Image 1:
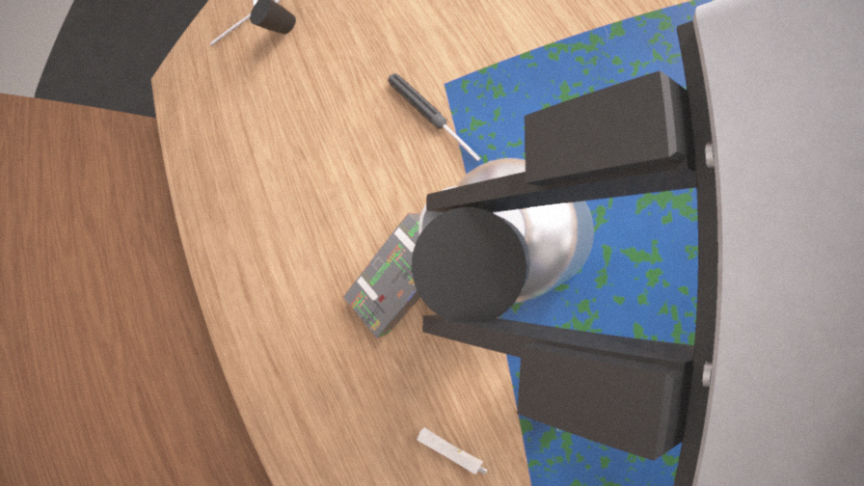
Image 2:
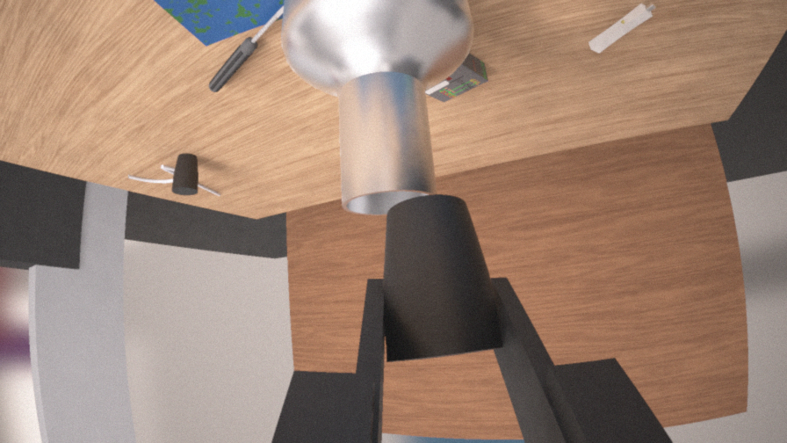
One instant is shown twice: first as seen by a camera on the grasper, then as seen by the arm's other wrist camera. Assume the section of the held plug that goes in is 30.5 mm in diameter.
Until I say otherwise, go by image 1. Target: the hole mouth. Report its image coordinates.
[455, 228]
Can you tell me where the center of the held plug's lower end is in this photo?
[494, 256]
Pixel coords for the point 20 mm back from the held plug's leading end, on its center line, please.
[483, 260]
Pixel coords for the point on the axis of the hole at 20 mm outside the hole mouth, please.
[432, 227]
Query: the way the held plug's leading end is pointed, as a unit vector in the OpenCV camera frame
[0.31, -0.04, 0.95]
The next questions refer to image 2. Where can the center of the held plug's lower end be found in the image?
[426, 211]
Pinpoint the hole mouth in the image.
[390, 204]
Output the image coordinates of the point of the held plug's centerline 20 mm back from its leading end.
[435, 276]
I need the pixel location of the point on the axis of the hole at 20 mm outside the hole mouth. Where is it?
[394, 260]
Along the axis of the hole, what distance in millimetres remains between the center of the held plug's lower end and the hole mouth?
8.2 mm
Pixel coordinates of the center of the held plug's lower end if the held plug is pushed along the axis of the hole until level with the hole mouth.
[424, 185]
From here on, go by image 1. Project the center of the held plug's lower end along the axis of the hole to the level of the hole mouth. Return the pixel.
[501, 255]
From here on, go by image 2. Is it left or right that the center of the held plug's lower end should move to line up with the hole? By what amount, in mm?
11.7 mm left
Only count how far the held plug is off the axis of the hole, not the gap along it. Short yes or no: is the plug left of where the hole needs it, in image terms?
No
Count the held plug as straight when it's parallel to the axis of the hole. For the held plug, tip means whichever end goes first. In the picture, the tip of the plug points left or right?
left
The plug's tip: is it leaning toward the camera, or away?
away
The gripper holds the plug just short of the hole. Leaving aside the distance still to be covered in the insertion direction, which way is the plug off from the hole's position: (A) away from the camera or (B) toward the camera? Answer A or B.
B
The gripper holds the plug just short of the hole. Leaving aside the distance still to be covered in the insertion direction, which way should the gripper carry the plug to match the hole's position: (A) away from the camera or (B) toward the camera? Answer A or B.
A
